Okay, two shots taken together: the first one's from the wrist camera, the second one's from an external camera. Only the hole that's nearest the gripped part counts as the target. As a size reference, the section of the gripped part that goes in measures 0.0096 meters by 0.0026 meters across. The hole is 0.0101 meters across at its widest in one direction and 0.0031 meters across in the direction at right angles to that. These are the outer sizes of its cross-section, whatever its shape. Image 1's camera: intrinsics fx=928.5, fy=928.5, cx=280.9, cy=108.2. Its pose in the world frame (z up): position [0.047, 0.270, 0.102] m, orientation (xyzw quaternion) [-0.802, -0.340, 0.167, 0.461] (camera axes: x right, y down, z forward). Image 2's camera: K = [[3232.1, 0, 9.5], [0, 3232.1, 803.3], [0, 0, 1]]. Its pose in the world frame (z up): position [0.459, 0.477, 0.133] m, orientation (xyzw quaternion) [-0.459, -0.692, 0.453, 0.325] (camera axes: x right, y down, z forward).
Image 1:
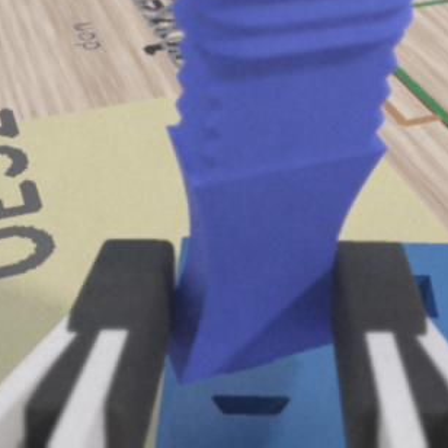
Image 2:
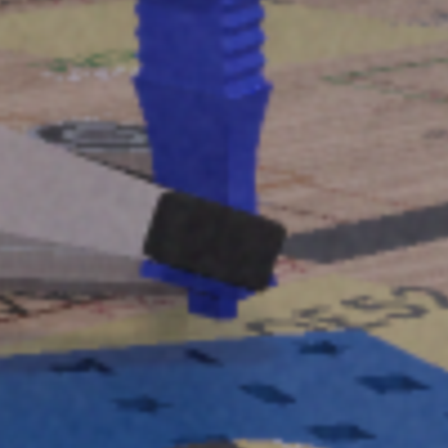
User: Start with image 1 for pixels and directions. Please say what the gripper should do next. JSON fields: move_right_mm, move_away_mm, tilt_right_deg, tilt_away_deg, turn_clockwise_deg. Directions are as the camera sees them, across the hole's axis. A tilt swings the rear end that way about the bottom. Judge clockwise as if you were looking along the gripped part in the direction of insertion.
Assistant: {"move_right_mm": 0.8, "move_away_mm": -1.2, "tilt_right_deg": -4, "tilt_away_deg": 7, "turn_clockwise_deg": 22}

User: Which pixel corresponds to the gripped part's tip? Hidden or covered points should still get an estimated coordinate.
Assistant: [246, 360]

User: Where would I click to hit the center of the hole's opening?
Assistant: [250, 405]

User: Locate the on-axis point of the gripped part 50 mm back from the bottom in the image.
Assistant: [292, 28]

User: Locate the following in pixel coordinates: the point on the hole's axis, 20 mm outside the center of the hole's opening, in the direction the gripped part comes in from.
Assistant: [255, 286]

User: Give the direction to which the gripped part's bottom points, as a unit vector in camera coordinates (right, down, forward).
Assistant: [-0.11, 0.78, 0.62]

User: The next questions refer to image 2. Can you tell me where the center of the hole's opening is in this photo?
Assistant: [201, 358]

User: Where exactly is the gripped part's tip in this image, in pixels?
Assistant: [209, 314]

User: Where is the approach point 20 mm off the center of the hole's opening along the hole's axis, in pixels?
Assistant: [209, 230]

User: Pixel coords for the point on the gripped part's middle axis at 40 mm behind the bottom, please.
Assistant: [200, 59]

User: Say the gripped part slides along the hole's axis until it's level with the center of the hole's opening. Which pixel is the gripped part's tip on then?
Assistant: [206, 356]

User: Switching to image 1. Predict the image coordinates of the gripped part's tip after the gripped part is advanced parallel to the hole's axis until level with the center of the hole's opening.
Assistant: [244, 397]

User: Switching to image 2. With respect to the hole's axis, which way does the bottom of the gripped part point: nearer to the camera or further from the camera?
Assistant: Further

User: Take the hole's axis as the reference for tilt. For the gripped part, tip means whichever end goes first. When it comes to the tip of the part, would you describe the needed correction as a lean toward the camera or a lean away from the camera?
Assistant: Toward

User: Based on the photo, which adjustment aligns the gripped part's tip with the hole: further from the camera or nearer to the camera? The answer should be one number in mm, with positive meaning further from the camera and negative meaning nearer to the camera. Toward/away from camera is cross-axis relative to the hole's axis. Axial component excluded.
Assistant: -1.3
